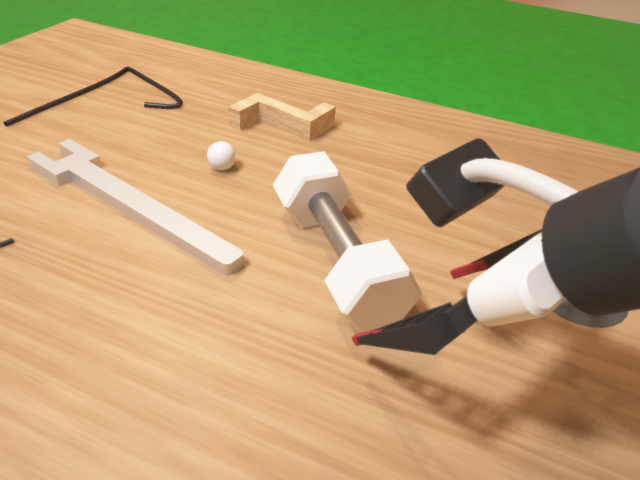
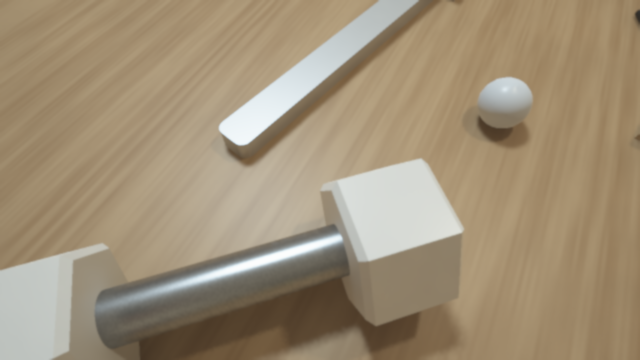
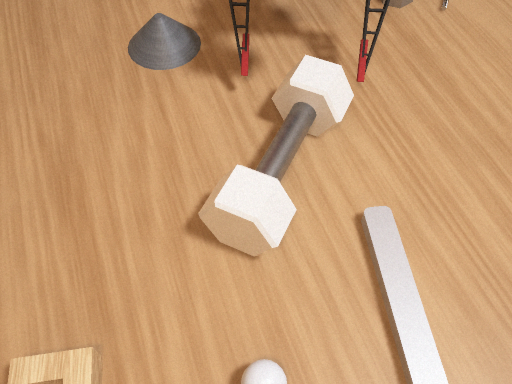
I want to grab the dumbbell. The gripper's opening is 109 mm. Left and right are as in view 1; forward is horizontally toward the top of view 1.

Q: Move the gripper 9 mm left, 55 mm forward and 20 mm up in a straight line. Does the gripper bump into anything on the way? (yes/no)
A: yes
